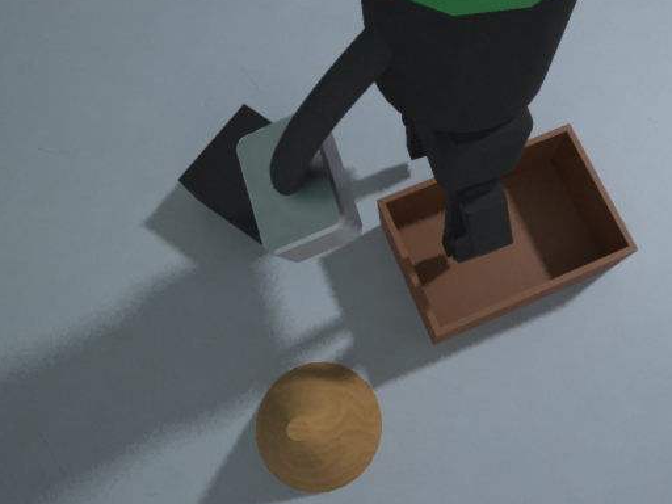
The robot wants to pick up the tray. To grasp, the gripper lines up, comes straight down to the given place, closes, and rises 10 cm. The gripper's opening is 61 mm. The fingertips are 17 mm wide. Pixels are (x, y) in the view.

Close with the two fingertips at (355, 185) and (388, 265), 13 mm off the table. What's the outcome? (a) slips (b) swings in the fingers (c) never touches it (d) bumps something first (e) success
d
